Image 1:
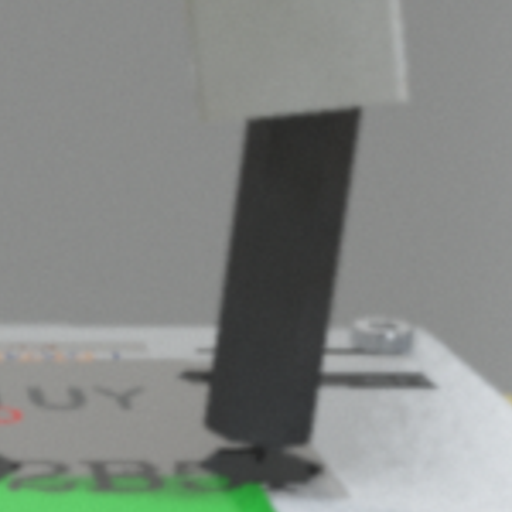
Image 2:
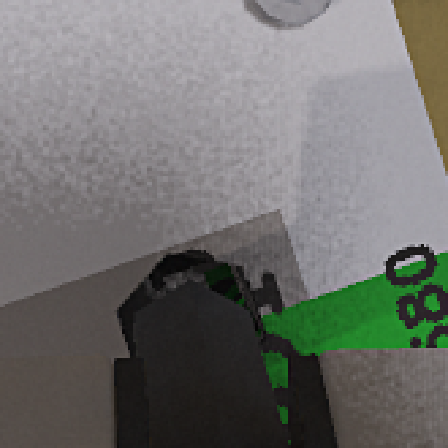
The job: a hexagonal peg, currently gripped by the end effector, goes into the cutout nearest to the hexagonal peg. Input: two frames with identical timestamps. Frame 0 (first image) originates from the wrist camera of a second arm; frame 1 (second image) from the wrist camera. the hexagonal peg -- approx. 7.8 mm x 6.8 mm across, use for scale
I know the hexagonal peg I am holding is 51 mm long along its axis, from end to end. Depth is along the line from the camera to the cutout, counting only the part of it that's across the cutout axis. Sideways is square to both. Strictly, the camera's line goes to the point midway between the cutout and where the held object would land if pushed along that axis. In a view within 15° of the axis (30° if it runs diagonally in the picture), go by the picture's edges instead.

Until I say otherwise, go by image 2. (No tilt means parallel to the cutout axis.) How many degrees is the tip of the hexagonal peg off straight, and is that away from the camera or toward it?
6.1°, away from the camera
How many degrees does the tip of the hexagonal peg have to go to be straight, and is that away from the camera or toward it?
6.1°, toward the camera
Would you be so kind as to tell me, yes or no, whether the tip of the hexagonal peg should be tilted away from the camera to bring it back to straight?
No
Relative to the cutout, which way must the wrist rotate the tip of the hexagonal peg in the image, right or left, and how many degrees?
Left, 3.8 degrees
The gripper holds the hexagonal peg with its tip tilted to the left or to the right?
The tip is tilted to the right.
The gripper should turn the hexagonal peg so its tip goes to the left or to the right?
So the tip goes to the left.
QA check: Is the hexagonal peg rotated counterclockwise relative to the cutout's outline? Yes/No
No
